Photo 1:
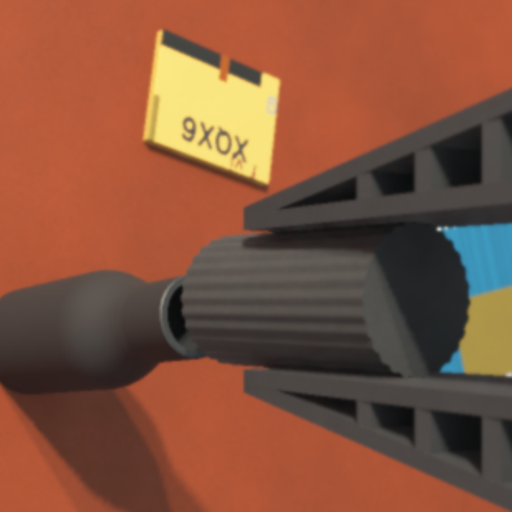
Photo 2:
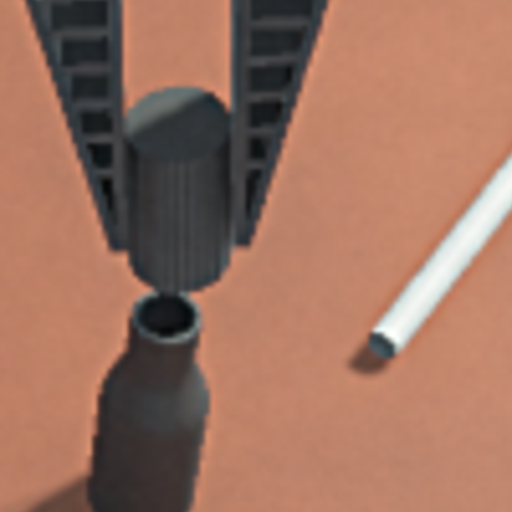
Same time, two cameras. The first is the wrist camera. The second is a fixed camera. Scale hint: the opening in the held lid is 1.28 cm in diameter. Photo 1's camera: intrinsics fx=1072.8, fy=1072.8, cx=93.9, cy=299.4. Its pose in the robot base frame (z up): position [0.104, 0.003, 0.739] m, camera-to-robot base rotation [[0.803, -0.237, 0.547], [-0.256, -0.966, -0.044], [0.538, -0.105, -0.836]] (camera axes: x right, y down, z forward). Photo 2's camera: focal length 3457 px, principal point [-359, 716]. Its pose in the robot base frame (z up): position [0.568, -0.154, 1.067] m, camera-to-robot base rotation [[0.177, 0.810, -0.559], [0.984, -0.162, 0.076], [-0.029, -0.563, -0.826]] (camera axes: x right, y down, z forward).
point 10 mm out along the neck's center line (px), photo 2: [172, 275]
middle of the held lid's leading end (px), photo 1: [232, 300]
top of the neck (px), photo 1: [195, 316]
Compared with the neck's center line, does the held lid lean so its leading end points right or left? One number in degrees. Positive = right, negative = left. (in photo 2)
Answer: +6
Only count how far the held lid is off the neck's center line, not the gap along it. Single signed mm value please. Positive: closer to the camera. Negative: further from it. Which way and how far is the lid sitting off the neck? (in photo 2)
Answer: -2.9
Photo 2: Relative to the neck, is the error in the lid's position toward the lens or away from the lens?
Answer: Away from the lens
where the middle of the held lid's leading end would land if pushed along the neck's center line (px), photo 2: [172, 302]
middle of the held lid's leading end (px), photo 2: [179, 256]
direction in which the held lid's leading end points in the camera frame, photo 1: [-0.54, 0.00, 0.84]
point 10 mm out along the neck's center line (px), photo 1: [240, 309]
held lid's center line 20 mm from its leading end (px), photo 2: [178, 173]
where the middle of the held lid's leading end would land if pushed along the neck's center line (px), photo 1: [179, 308]
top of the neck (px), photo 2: [166, 315]
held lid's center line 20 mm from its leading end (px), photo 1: [341, 300]
